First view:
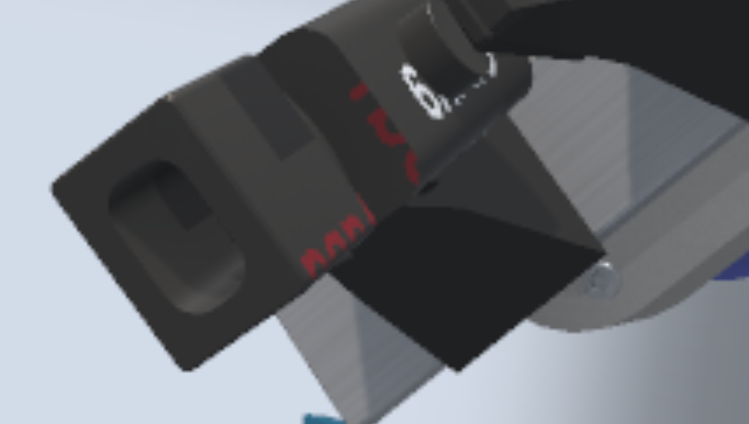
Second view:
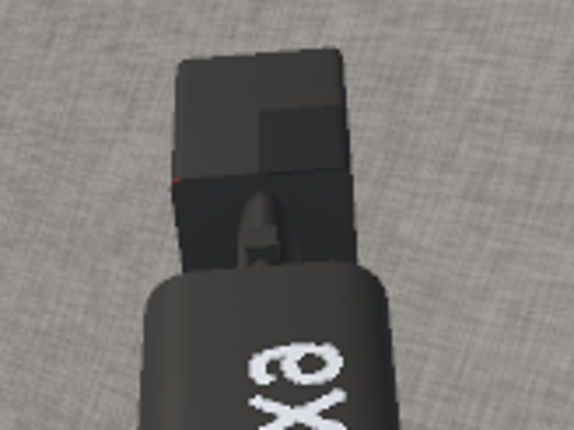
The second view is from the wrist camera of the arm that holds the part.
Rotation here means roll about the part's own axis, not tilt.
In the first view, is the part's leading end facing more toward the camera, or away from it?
toward

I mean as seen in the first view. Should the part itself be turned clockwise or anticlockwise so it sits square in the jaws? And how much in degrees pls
anticlockwise, 5 degrees
